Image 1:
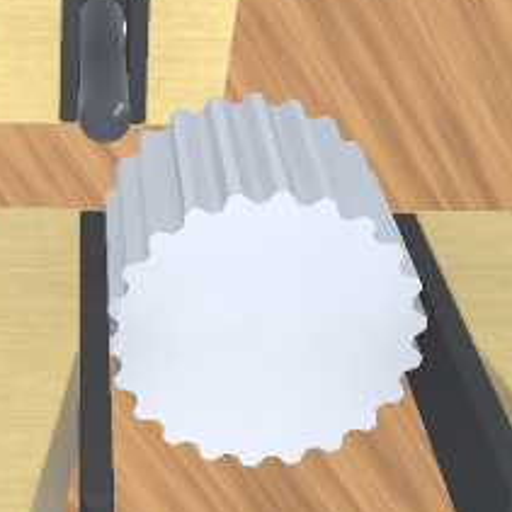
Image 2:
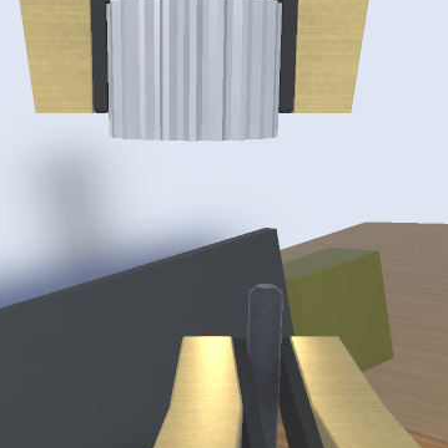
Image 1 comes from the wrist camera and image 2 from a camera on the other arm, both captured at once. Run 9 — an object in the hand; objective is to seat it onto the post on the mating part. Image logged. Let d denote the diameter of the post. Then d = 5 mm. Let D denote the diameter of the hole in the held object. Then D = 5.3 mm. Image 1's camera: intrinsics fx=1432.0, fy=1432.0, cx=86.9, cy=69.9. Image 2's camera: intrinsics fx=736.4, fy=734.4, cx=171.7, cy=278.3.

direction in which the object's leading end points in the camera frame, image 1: [0.00, -0.38, 0.93]
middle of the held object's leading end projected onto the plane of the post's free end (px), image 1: [218, 113]
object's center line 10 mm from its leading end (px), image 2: [193, 61]
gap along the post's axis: 22.0 mm
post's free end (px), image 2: [266, 286]
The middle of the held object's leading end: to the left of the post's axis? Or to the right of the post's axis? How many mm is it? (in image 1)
11.1 mm right
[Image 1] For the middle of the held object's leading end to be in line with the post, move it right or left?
left
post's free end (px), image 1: [105, 124]
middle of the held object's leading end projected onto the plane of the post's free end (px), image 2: [192, 288]
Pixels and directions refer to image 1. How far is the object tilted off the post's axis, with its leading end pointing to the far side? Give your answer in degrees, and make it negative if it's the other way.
0
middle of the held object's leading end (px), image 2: [193, 136]
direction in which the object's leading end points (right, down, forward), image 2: [0.00, 0.97, 0.24]
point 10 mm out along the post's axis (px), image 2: [268, 219]
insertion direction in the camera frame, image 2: [0.00, 0.97, 0.24]
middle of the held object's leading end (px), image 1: [241, 220]
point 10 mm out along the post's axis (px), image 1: [106, 170]
